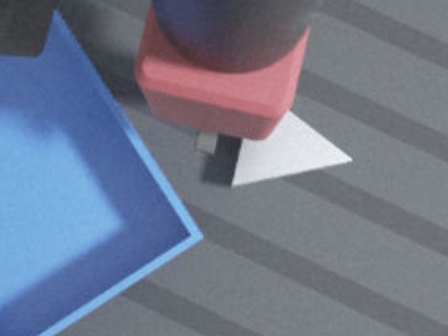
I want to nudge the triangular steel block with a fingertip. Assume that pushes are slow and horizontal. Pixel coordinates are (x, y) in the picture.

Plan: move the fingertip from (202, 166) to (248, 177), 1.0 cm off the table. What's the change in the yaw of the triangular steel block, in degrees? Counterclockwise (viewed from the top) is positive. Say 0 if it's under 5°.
21
